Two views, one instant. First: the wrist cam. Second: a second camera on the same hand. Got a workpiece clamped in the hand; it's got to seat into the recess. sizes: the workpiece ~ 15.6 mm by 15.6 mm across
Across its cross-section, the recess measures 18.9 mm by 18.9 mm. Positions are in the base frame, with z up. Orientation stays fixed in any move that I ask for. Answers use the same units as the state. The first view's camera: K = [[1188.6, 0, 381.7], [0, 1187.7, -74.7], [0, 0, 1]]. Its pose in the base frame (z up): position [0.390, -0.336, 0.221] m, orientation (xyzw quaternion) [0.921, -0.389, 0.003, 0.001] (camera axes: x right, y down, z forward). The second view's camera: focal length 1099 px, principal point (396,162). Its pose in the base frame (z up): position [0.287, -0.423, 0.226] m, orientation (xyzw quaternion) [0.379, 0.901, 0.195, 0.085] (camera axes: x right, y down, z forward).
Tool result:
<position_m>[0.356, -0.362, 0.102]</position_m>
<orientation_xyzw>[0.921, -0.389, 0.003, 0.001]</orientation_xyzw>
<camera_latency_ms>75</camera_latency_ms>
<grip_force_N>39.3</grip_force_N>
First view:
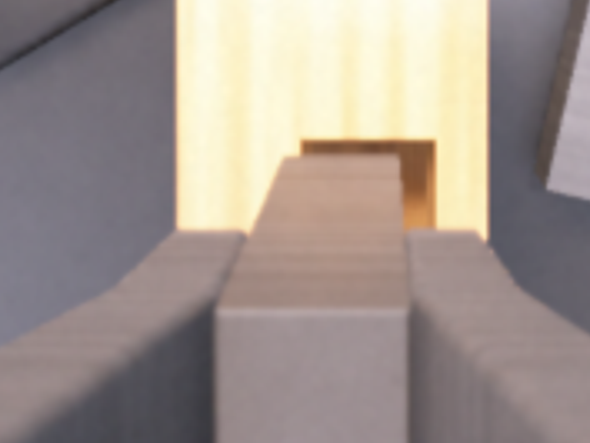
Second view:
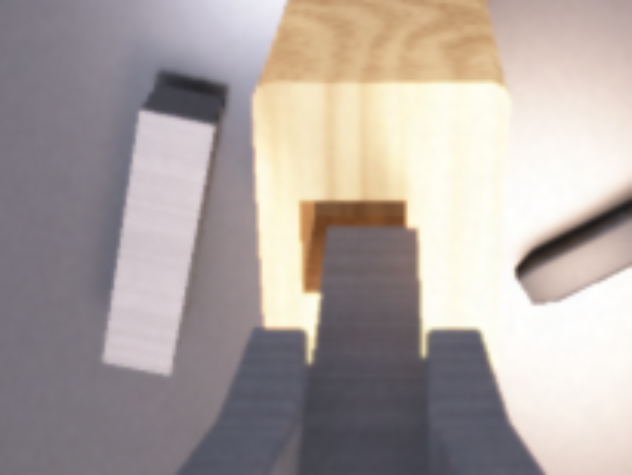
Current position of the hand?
[0.356, -0.362, 0.102]

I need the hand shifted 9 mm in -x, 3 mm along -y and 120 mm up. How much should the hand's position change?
[-0.009, -0.003, 0.120]

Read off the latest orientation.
[0.921, -0.389, 0.003, 0.001]
